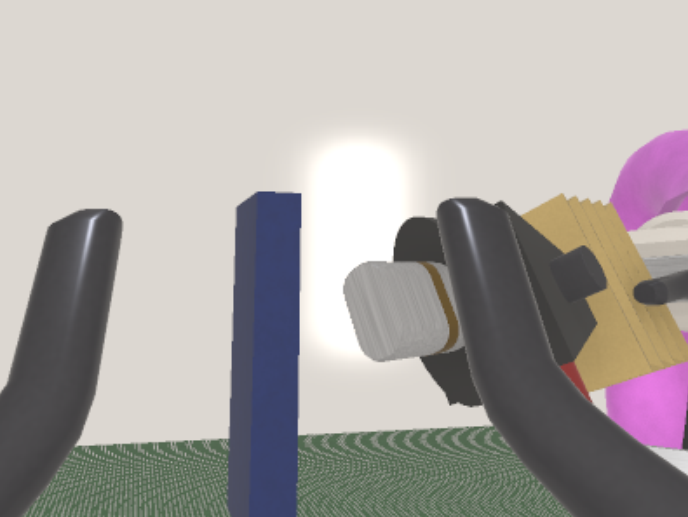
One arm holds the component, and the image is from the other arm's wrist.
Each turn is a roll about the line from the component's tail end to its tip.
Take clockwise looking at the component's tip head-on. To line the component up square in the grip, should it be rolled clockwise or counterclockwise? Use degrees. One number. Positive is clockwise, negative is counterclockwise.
20
